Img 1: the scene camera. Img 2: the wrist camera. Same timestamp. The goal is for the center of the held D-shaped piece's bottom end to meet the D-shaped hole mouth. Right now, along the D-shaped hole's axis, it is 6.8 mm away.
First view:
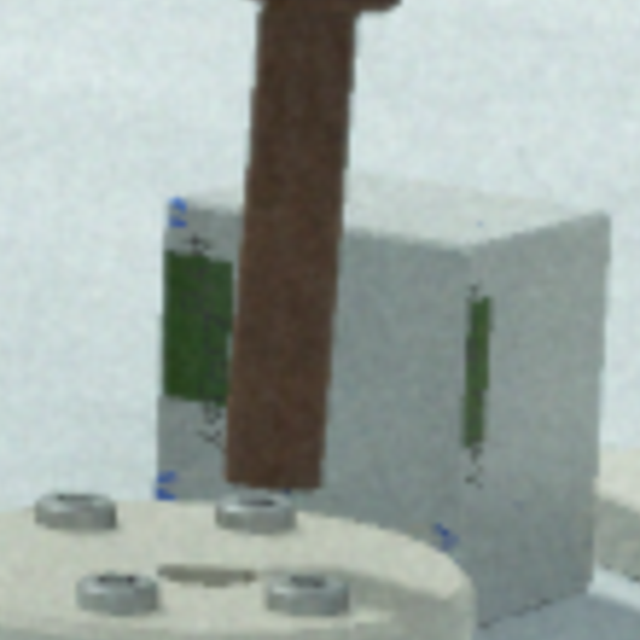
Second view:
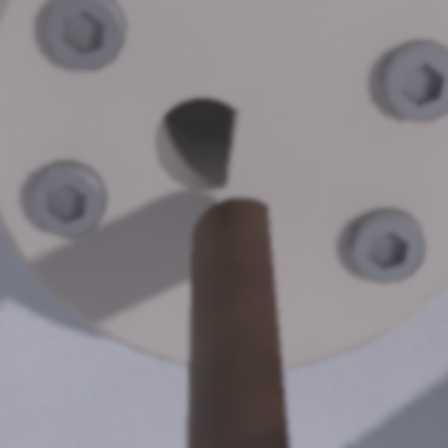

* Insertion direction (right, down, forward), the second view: [0.01, -0.43, 0.90]
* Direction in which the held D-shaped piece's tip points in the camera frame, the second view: [-0.03, -0.47, 0.88]
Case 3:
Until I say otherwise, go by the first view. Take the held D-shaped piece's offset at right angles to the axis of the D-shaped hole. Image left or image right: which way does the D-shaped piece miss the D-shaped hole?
Image right
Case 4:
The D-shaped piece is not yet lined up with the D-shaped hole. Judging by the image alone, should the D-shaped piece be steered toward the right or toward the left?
Toward the left
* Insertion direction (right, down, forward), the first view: [-0.07, 0.96, 0.28]
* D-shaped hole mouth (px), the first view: (208, 573)
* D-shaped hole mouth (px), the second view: (202, 145)
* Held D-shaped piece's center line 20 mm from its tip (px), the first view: (290, 243)
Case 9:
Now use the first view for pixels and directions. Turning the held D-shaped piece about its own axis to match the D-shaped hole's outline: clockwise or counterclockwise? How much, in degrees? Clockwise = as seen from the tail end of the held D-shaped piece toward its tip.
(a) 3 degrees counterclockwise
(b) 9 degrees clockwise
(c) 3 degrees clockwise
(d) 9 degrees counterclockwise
b
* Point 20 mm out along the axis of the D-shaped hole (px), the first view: (217, 335)
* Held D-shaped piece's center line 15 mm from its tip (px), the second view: (244, 327)
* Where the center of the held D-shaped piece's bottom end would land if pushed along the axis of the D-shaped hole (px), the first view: (268, 561)
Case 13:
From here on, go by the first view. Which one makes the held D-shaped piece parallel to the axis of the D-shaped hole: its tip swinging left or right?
Right
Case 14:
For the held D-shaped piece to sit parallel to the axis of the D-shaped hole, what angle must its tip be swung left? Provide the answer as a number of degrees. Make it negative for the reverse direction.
-2
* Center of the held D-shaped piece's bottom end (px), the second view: (240, 241)
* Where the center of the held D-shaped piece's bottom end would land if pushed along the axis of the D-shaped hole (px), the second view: (241, 212)
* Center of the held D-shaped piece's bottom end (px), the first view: (272, 482)
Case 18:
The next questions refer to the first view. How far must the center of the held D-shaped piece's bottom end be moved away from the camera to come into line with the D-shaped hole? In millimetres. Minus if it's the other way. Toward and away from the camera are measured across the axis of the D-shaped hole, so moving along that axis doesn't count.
-5.1
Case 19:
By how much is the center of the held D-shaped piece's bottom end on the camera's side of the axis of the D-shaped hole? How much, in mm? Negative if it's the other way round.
-5.1
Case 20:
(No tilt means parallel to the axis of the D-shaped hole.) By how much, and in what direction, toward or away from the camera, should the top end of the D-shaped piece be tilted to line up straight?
3° toward the camera
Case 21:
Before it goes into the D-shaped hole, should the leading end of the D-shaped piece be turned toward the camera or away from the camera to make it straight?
away
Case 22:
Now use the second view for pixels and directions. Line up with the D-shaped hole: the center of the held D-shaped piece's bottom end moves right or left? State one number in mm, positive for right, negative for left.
-4.0
